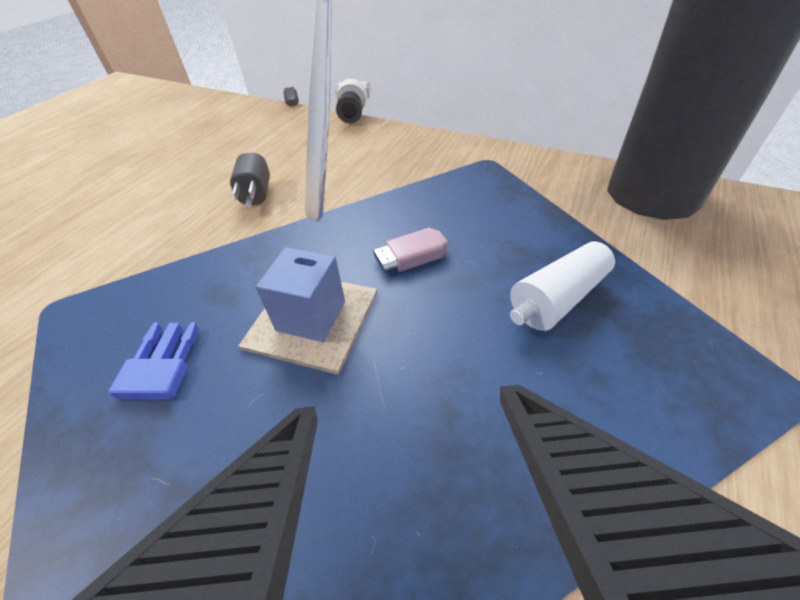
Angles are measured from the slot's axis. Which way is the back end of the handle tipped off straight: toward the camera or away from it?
The back end is tipped away from the camera.
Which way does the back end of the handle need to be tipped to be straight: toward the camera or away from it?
The back end needs to be tipped toward the camera.
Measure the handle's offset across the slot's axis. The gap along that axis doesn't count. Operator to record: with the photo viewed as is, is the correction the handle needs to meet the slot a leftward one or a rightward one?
Leftward
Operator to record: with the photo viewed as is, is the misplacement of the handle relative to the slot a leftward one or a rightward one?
Rightward
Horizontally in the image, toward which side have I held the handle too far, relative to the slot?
The right.
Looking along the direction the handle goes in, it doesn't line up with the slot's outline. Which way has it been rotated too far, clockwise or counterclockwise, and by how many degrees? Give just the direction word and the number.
clockwise 18
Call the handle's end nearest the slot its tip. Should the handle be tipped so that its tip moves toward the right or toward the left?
Its tip should move toward the right.
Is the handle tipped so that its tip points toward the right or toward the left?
Its tip points toward the left.
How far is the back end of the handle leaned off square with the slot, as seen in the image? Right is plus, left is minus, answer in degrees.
16°
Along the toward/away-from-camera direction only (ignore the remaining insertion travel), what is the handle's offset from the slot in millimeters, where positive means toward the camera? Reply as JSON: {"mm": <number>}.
{"mm": -8.5}
